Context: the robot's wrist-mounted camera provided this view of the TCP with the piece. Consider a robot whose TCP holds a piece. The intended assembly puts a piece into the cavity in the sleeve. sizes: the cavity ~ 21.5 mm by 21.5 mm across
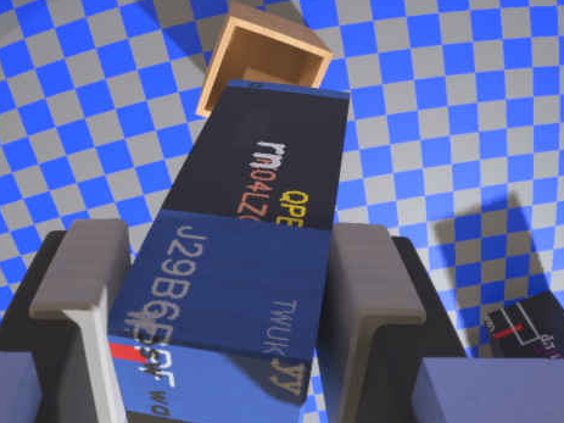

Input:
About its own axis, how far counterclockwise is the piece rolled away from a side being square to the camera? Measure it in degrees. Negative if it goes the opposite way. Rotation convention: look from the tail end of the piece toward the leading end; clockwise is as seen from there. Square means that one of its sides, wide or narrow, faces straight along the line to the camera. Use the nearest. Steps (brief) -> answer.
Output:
Across its leading end, its midline runs from [233, 129] to [341, 142]
Square to the camera, that would run from [234, 120] to [339, 150]
So it's rolled about 11° counterclockwise
Answer: 11
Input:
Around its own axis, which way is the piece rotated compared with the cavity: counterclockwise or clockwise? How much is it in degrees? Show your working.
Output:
Across its leading end, its midline runs from [233, 129] to [341, 142]
Matched to the cavity, that would run from [235, 114] to [336, 156]
So it's rolled about 18° counterclockwise
Answer: counterclockwise, 18°
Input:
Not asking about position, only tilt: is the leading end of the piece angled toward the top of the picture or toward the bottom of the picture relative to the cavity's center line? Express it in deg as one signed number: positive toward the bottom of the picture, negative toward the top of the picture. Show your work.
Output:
Leading end at [286, 135]
50 mm back along its center line: [226, 341]
If it were straight, that would be at [321, 281]
The difference has a component of 68.2 px toward the bottom of the picture
At about 7.27 px/mm, that's 68.2 / 7.27 = 9.4 mm
Its tail end leans asin(9.4 / 50) = 11° that way, so its leading end points toward the top of the picture
Answer: -11
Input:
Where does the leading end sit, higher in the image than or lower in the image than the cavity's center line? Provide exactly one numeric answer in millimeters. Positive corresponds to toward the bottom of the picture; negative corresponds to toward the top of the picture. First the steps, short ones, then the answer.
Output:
Leading end at [286, 135], cavity at [263, 82]
Gap along the axis ≈ 32.2 mm
Pushed straight in, it lands at [276, 92]
Its miss has a component of 10.2 px toward the bottom of the picture
Scale that way ≈ 4.11 px/mm
Offset = 10.2 / 4.11 = 2.5 mm
Answer: 2.5
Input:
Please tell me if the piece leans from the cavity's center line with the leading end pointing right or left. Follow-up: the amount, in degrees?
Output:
right, 12°
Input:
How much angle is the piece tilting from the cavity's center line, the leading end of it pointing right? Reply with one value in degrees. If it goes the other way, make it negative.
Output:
12
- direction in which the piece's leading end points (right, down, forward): [0.18, -0.75, 0.63]
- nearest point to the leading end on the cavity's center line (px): [270, 122]
